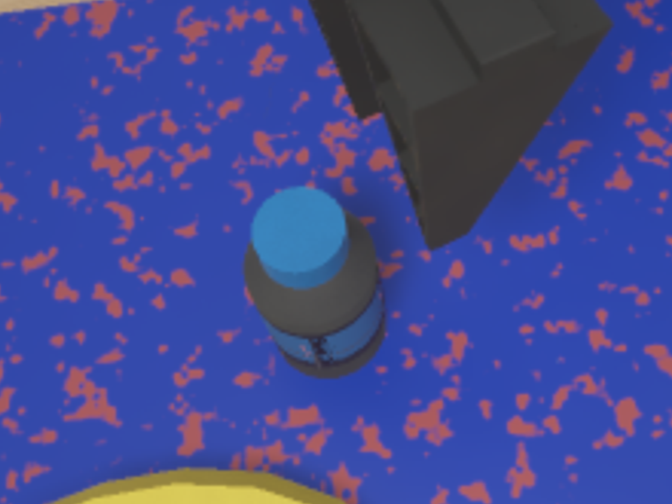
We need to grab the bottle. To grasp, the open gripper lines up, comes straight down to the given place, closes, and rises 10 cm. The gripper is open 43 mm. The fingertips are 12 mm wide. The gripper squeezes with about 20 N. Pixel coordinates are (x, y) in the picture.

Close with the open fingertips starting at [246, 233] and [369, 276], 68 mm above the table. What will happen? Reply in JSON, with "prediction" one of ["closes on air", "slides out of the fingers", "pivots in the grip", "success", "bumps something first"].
{"prediction": "success"}
